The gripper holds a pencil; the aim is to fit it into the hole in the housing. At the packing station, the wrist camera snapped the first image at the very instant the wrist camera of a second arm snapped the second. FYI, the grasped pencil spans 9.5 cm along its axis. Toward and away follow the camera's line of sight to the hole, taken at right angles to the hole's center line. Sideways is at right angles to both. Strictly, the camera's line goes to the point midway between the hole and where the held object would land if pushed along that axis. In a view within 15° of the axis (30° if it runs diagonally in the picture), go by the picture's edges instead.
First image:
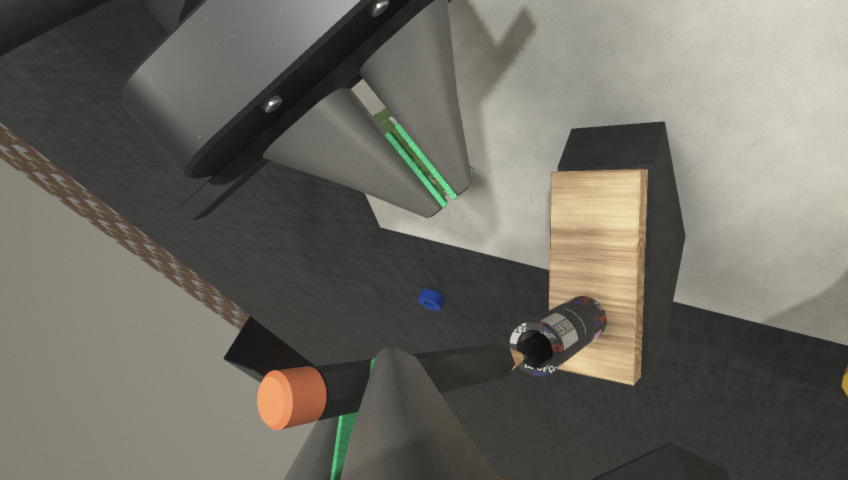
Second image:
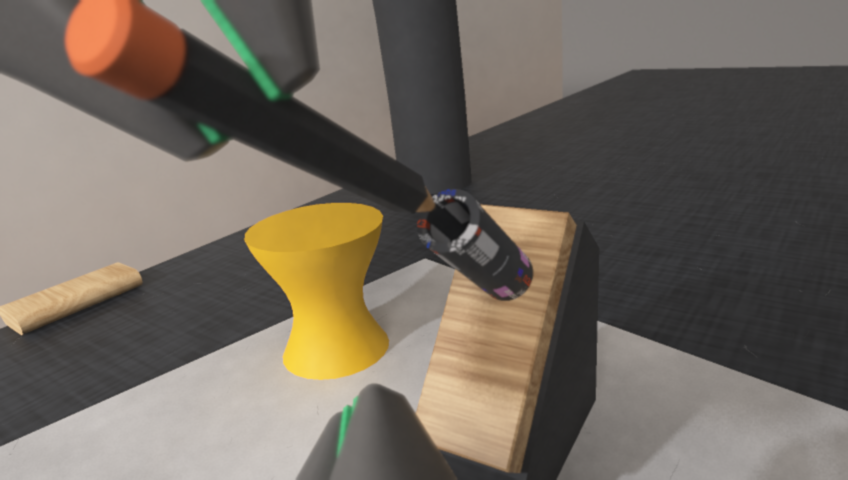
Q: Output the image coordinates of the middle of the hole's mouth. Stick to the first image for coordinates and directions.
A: (534, 349)
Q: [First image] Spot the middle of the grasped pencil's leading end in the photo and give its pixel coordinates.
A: (525, 356)
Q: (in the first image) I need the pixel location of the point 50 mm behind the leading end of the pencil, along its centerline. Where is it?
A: (427, 373)
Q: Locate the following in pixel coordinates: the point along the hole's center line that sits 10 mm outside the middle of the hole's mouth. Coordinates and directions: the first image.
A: (521, 357)
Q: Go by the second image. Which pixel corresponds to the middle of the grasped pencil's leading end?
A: (435, 208)
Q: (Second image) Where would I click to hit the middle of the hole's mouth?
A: (447, 220)
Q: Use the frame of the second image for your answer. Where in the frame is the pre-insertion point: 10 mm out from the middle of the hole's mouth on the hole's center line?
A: (431, 205)
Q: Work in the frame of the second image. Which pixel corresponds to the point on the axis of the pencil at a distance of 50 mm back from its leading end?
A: (321, 148)
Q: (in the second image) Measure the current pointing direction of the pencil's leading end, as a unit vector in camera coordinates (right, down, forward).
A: [0.43, 0.15, 0.89]
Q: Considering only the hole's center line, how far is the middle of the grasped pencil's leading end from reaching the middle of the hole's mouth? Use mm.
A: 7.5 mm
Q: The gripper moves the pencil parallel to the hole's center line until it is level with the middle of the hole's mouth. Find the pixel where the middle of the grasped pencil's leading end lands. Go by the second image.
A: (447, 219)
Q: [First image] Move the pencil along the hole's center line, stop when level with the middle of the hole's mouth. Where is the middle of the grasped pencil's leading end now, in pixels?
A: (534, 350)
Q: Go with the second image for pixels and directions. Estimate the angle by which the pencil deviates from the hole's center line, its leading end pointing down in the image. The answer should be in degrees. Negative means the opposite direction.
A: -7
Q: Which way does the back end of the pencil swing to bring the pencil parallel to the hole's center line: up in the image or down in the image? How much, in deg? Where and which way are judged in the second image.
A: up, 7 degrees
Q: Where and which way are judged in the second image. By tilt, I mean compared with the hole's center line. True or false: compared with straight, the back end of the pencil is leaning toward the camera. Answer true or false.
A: true
